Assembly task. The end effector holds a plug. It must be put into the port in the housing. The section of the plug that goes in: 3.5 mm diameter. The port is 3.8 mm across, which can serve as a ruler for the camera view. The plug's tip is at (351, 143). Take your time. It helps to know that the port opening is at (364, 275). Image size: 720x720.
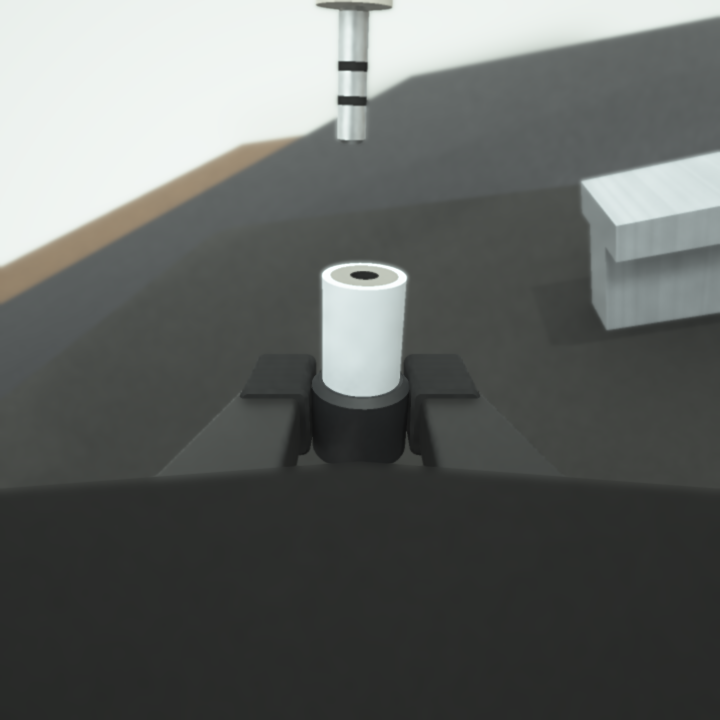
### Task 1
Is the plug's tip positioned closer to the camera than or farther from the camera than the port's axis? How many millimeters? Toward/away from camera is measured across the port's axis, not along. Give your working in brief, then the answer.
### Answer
Tip at (351, 143), port at (364, 275)
Gap along the axis ≈ 15.8 mm
Pushed straight in, it lands at (348, 270)
Its miss has a component of 4.8 px farther from the camera
Scale that way ≈ 2.33 px/mm
Offset = 4.8 / 2.33 = 2.1 mm
Final answer: farther, 2.1 mm
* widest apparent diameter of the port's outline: 29 px
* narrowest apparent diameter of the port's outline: 9 px
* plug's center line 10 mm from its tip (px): (353, 48)
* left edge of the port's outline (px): (350, 275)
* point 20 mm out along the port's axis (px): (370, 106)
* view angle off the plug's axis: 85°
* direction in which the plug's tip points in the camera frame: [-0.03, 0.89, 0.45]
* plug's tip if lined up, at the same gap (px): (368, 145)
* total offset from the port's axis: 2.9 mm
